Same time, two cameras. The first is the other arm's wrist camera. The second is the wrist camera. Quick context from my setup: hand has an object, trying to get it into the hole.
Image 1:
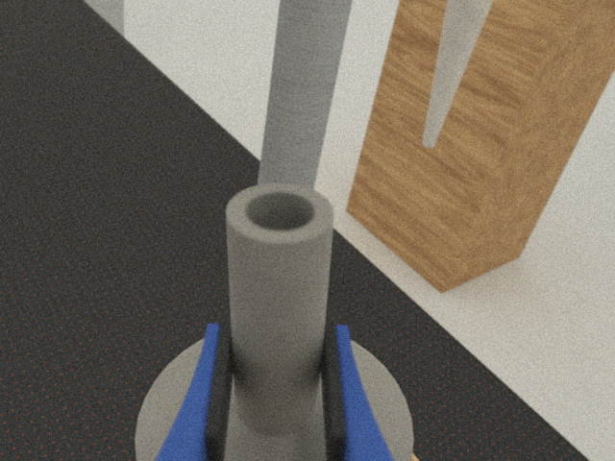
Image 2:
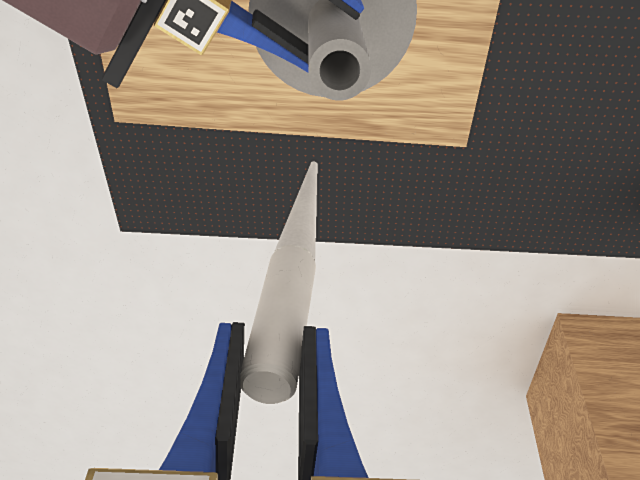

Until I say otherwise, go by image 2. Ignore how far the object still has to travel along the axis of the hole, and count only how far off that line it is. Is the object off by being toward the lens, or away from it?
Away from the lens, 24.8 mm.
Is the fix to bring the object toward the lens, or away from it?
Toward the lens, 24.8 mm.
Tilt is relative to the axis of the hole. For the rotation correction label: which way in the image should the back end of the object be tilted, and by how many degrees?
Right, 6°
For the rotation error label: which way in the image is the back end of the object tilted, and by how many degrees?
Left, 6°
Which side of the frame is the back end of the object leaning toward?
Left
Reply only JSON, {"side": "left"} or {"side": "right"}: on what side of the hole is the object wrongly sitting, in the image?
{"side": "left"}
